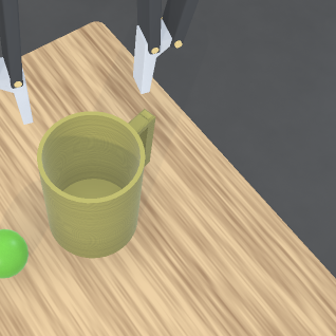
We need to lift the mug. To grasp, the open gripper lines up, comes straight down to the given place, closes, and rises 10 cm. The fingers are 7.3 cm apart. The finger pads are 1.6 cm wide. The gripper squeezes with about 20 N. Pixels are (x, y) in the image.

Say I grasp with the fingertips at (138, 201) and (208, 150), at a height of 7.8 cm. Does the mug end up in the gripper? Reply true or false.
false
